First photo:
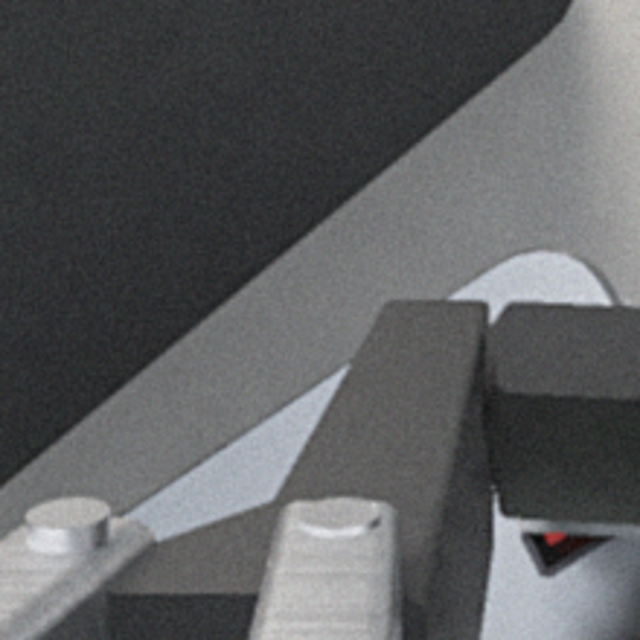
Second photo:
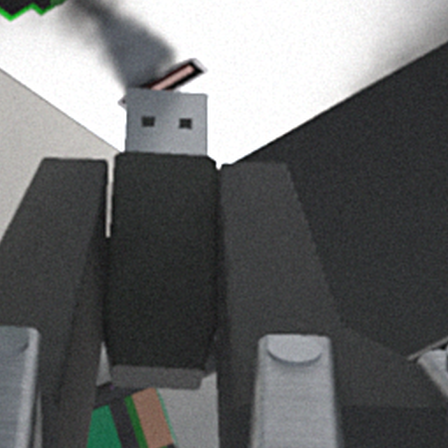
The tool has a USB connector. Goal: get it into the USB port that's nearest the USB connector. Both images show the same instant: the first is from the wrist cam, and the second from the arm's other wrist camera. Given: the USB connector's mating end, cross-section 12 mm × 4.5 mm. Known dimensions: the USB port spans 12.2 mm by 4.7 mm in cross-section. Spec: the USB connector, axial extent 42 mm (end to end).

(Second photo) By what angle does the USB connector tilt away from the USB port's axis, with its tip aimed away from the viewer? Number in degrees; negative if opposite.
+5
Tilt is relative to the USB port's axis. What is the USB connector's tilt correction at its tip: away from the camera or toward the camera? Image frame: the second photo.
The tip needs 5° toward the camera.
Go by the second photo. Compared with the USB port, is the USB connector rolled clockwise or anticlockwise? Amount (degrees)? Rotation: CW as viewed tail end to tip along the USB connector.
clockwise, 31°
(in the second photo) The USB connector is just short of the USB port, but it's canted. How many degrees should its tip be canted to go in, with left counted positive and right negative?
+19°
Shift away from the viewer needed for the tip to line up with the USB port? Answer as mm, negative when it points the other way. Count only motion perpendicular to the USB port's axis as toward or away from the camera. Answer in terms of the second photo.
0
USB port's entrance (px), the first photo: (588, 518)
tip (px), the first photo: (580, 512)
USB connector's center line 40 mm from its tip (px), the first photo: (574, 360)
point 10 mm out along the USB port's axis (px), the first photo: (551, 488)
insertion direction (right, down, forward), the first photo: [0.34, 0.34, 0.87]
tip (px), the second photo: (167, 97)
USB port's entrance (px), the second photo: (162, 86)
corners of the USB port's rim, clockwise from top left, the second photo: (120, 101), (191, 59), (204, 71), (135, 112)
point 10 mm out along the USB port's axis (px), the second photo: (184, 142)
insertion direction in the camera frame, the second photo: [-0.31, -0.82, 0.49]
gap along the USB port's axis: 2 mm
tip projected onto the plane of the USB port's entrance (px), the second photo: (162, 86)
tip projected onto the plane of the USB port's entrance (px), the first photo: (588, 518)
